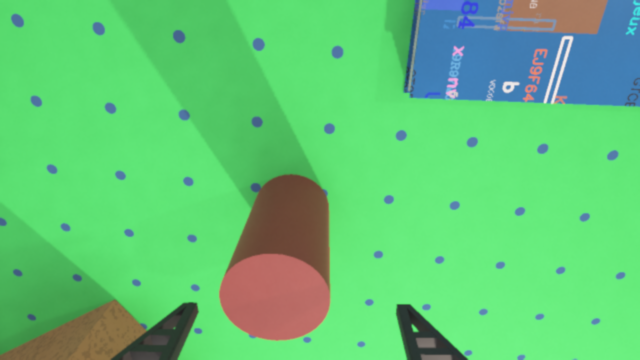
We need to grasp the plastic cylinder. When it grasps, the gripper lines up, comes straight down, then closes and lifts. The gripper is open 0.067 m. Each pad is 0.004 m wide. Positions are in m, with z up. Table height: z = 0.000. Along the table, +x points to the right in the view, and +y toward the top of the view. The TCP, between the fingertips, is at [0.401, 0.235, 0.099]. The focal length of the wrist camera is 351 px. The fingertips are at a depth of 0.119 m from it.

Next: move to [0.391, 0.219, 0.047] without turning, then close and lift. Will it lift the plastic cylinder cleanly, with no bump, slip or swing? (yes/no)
yes

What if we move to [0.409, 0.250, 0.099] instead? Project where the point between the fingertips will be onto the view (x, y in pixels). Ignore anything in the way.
[319, 272]

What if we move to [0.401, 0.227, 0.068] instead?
[302, 268]
